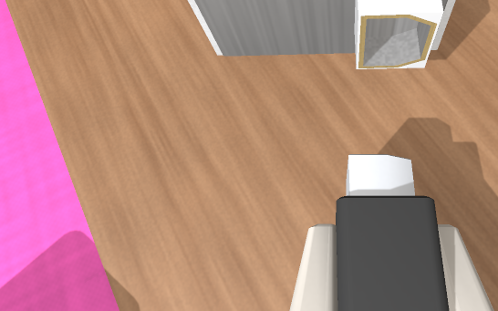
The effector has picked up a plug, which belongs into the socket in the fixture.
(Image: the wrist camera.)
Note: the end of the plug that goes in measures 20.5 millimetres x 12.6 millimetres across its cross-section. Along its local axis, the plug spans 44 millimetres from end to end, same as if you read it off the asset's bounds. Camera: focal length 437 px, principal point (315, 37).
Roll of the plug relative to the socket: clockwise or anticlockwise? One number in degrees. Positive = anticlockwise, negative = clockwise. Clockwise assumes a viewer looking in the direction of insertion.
-2

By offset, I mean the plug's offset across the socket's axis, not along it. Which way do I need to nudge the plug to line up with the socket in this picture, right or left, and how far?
Right, 6.1 mm

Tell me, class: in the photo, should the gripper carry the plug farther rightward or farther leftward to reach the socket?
It should carry it farther rightward.

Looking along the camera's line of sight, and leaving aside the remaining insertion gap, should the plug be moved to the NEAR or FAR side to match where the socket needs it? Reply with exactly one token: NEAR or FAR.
NEAR

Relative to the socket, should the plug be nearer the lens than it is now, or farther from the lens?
Nearer

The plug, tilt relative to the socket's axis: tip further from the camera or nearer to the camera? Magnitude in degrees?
further, 3 degrees

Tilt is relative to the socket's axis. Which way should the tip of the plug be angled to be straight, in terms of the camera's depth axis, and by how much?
Toward the camera, 3°
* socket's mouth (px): (394, 43)
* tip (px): (376, 169)
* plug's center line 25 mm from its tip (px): (385, 305)
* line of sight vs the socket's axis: 61 degrees
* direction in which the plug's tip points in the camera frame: [0.01, -0.84, 0.55]
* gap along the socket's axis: 24.6 mm
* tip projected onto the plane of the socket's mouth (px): (369, 66)
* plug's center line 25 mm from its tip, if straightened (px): (385, 305)
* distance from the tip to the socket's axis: 12.0 mm
